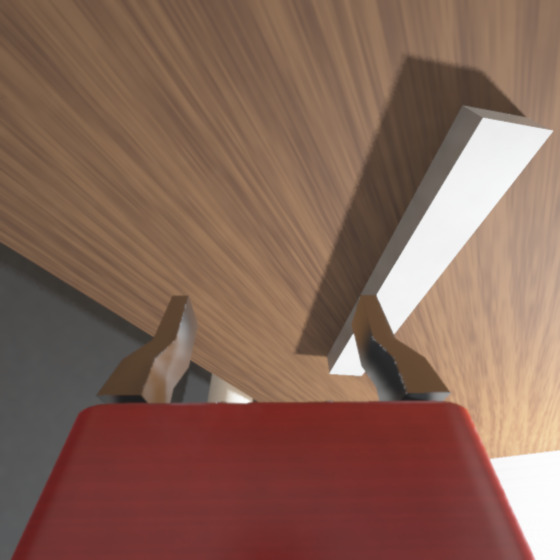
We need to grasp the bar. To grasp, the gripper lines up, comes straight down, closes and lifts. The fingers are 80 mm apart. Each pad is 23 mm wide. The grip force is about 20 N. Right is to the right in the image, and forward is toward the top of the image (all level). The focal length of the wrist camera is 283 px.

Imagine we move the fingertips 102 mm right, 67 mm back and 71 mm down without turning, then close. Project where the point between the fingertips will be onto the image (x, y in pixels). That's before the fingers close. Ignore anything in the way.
[397, 292]

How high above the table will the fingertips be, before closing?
16 mm

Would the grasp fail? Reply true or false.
false
